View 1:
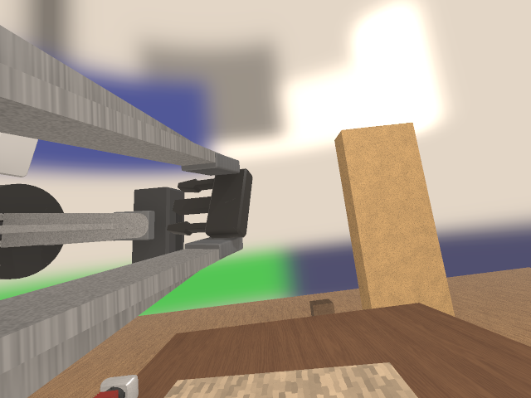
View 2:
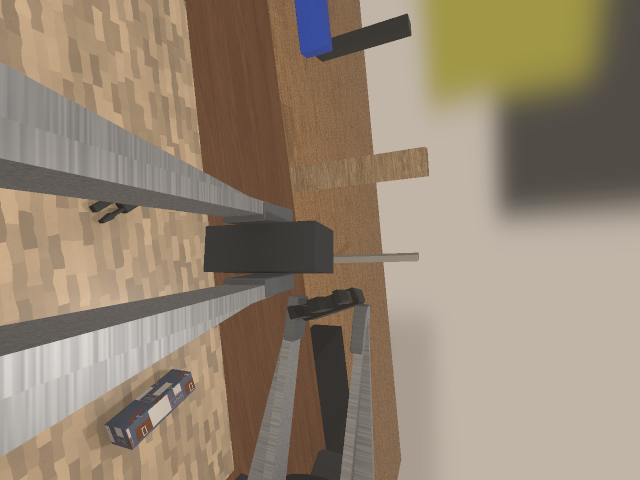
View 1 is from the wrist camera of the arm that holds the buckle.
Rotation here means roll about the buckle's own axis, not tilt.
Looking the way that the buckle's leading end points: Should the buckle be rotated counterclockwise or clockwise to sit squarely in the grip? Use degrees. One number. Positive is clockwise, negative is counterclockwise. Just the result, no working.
-25
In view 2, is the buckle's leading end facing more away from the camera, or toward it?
Toward
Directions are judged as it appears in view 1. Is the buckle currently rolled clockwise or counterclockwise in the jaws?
Clockwise
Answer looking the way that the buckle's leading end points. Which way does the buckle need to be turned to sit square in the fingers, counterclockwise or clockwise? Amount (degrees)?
Counterclockwise, 25°
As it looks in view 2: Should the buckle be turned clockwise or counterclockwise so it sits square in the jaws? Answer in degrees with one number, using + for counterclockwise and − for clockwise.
-25
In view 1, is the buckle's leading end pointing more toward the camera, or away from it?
Away
